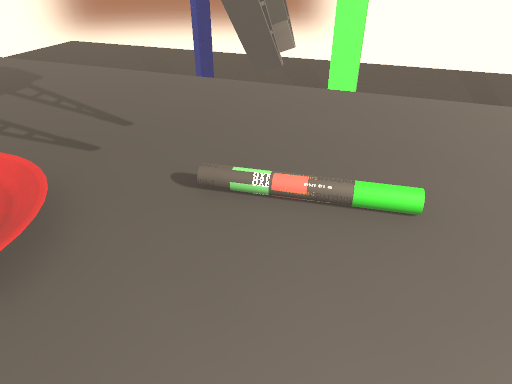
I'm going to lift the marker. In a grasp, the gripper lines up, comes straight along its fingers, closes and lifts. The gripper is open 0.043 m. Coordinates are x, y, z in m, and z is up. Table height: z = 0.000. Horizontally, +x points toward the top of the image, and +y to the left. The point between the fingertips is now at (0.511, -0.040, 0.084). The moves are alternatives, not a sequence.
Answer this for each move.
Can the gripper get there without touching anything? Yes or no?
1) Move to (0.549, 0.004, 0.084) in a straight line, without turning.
Yes
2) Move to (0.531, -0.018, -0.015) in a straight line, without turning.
No
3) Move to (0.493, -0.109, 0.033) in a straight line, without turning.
Yes
